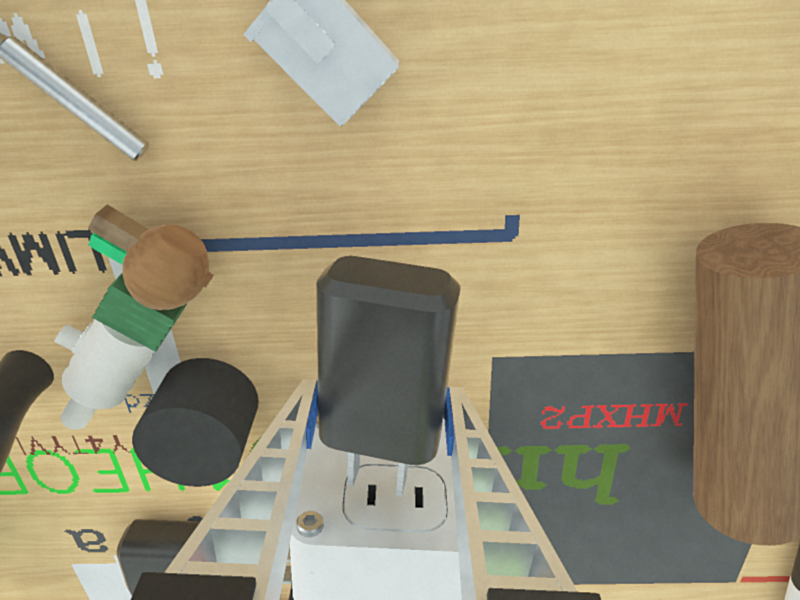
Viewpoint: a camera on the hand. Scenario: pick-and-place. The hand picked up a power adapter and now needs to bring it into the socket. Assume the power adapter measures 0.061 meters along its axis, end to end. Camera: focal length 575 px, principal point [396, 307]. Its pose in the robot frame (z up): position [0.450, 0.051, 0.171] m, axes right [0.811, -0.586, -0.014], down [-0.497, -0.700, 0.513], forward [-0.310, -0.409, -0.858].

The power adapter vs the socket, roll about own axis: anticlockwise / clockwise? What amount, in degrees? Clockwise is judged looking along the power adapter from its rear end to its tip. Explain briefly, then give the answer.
Across its tip, its midline runs from [350, 476] to [404, 488]
Matched to the socket, that would run from [349, 481] to [404, 483]
So it's rolled about 11° clockwise
Final answer: 11° clockwise
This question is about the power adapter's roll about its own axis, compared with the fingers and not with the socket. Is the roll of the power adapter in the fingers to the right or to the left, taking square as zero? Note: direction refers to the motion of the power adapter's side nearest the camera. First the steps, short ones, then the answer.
Across its tip, its midline runs from [350, 476] to [404, 488]
Square in the fingers, that would run from [349, 481] to [404, 483]
So it's rolled about 11° to the left
Final answer: Left
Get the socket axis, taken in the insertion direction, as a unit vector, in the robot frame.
[-0.63, -0.78, 0.00]
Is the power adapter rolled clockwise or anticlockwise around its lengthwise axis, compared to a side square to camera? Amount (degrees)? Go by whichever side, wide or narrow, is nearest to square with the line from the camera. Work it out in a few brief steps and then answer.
Across its tip, its midline runs from [350, 476] to [404, 488]
Square to the camera, that would run from [349, 481] to [404, 484]
So it's rolled about 11° clockwise
Final answer: 11° clockwise
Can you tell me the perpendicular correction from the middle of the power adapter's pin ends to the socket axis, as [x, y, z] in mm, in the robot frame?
[3.9, -3.2, -2.2]
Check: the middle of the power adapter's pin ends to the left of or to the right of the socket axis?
Left
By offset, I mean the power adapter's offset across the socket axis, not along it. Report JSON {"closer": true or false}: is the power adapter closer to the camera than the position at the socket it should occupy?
{"closer": true}
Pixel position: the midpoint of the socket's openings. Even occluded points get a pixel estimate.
[395, 496]
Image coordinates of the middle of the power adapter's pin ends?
[377, 482]
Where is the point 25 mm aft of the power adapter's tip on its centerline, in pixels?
[381, 408]
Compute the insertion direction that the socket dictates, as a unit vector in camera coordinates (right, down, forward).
[-0.05, 0.86, 0.51]
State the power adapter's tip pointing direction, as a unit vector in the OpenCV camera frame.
[-0.06, 0.85, 0.52]
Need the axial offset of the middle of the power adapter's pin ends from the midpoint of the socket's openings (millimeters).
7.3
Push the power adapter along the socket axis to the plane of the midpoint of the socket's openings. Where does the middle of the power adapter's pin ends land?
[376, 501]
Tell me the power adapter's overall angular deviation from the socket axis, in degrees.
0
